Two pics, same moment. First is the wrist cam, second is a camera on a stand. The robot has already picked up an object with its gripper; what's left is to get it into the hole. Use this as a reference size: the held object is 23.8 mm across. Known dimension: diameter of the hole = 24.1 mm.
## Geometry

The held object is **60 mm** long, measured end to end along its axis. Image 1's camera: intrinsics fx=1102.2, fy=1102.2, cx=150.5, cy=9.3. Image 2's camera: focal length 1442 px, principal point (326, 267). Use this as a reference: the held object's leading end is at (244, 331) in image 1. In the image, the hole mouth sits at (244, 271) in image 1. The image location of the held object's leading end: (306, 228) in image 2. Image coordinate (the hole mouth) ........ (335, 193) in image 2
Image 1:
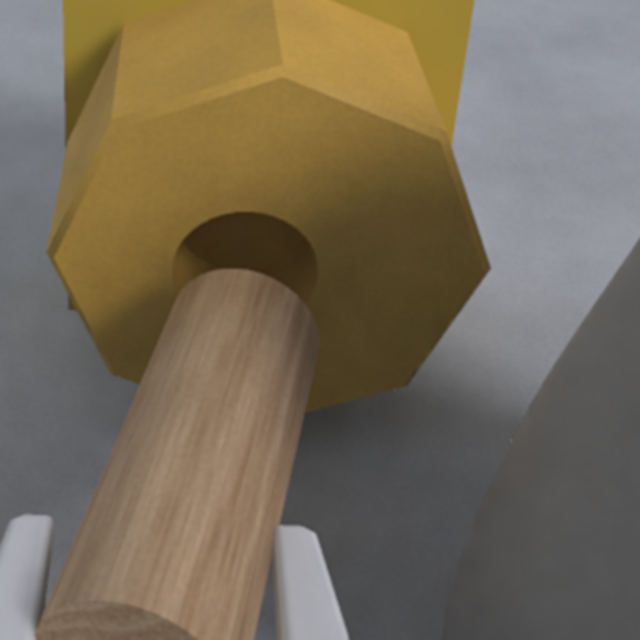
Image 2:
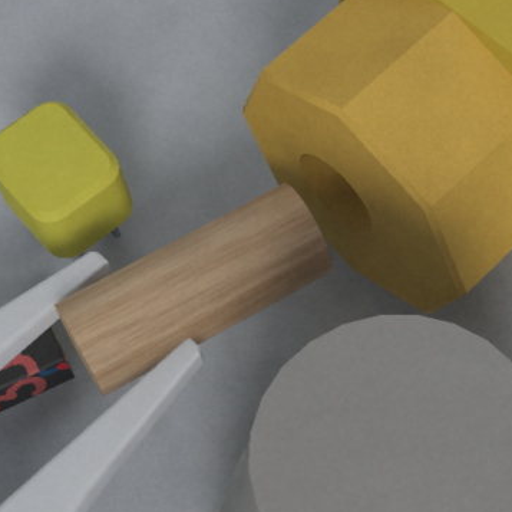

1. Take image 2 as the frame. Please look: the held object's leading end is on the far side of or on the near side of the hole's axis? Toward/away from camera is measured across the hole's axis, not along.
far side
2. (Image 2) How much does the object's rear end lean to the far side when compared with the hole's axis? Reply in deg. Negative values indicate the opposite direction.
5
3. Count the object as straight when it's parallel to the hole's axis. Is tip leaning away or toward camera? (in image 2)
toward
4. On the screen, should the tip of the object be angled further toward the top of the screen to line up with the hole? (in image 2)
Yes
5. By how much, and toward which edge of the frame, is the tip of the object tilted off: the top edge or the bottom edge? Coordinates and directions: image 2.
14° toward the bottom edge
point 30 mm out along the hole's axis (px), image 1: (253, 408)
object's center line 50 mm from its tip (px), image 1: (157, 600)
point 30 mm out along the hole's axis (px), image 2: (243, 276)
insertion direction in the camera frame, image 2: [0.71, -0.65, 0.29]
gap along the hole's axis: 9.6 mm
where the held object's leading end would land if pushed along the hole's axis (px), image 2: (335, 202)
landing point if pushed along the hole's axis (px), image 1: (241, 291)
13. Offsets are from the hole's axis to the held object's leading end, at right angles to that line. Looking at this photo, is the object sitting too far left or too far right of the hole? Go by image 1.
It's sitting too far left.
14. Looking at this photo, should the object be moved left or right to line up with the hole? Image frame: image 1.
It should be moved right.
